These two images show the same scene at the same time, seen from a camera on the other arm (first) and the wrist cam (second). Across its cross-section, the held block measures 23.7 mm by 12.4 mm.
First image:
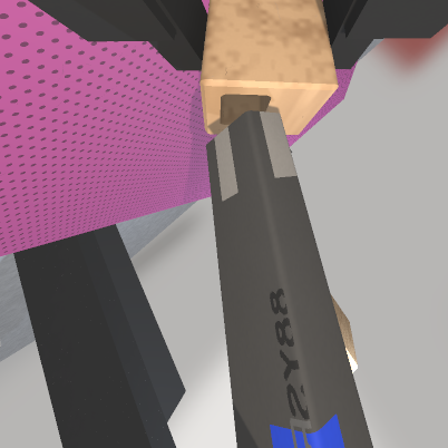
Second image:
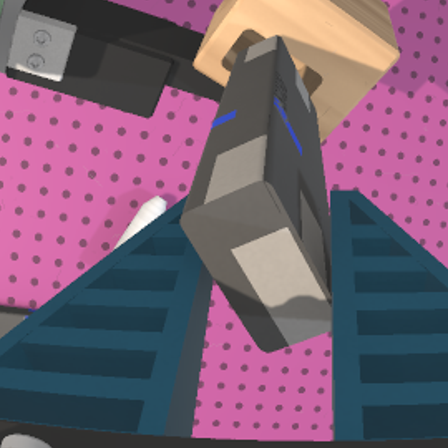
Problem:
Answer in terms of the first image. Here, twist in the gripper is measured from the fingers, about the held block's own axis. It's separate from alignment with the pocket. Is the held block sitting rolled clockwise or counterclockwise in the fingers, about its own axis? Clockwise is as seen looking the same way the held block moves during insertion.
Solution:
counterclockwise
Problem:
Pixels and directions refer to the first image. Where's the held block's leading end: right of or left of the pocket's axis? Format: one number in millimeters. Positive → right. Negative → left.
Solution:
0
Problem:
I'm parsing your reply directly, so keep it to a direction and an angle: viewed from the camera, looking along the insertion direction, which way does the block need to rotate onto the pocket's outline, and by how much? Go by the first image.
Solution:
counterclockwise 29.2°
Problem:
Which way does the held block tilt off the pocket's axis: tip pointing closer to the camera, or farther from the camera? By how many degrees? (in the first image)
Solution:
4.2° farther
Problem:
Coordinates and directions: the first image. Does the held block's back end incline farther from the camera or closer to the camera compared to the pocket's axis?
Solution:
closer
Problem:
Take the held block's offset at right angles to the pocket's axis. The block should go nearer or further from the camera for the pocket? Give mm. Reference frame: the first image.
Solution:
Nearer, 2 mm.
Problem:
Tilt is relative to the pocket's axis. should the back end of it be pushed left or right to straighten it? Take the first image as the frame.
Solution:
left
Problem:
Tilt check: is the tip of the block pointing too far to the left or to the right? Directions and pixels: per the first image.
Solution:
left
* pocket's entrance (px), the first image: (243, 111)
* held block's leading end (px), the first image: (242, 130)
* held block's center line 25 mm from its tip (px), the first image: (260, 228)
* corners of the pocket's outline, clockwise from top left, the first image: (220, 93), (272, 95), (260, 125), (219, 124)
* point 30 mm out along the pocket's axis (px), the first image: (240, 232)
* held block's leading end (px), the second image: (277, 84)
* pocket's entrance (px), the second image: (272, 71)
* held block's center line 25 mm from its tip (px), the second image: (275, 115)
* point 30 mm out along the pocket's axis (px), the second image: (262, 131)
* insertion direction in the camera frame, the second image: [0.00, -0.62, 0.79]
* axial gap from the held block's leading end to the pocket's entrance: 5 mm
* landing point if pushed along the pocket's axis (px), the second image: (278, 75)
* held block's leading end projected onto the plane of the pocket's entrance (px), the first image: (242, 114)
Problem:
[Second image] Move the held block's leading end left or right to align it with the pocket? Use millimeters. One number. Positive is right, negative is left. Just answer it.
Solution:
-2
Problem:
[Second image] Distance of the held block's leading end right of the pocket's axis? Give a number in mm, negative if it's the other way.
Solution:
2
